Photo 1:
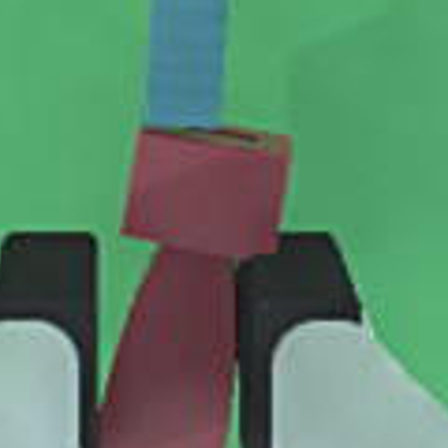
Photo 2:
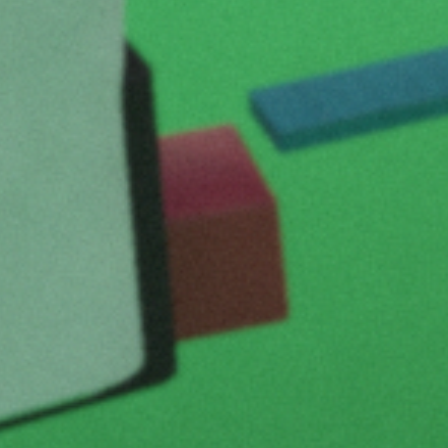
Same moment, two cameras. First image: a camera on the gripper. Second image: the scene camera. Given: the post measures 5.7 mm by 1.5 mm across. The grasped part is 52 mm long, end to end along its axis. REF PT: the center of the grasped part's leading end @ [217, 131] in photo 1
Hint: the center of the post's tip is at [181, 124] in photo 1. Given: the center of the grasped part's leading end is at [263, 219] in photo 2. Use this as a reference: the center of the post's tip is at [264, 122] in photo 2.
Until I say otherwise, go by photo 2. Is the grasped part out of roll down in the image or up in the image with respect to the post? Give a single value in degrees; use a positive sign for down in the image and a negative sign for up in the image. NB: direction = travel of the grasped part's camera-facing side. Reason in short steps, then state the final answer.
Across its leading end, its midline runs from [256, 157] to [270, 281]
Matched to the post, that would run from [257, 160] to [268, 278]
So it's rolled about 6° up in the image
Answer: -6
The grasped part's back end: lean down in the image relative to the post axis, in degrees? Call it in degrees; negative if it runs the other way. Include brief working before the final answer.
Leading end at [263, 219]
10 mm back along its center line: [83, 254]
If it were straight, that would be at [87, 261]
The difference has a component of 8.5 px up in the image
At about 18.12 px/mm, that's 8.5 / 18.12 = 0.5 mm
Its back end leans asin(0.5 / 10) = 3° that way, so its leading end points down in the image
Answer: -3
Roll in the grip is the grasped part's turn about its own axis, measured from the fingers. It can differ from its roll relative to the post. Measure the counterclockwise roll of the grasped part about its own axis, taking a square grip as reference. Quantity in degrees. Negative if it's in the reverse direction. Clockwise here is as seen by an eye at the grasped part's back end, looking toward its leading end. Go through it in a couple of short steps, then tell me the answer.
Across its leading end, its midline runs from [256, 157] to [270, 281]
Square in the fingers, that would run from [257, 160] to [268, 278]
So it's rolled about 6° counterclockwise
Answer: +6
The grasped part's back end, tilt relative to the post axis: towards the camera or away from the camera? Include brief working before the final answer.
If it were straight, the grasped part would be seen about 76° from end-on
It's seen about 82° from end-on
Its back end leans 82 - 76 = 6° away from the camera, so its leading end points towards the camera
Answer: away
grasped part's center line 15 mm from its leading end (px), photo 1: [184, 317]
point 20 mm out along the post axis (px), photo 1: [165, 382]
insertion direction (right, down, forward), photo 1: [0.06, -0.99, -0.12]
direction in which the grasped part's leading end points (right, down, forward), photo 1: [0.17, -0.98, -0.13]
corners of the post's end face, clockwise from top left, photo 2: [246, 89], [279, 132], [281, 156], [248, 112]
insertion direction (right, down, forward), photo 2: [0.86, -0.20, 0.47]
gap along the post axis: 1.4 mm
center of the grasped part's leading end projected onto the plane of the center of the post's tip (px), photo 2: [286, 214]
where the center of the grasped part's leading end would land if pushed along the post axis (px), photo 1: [219, 114]
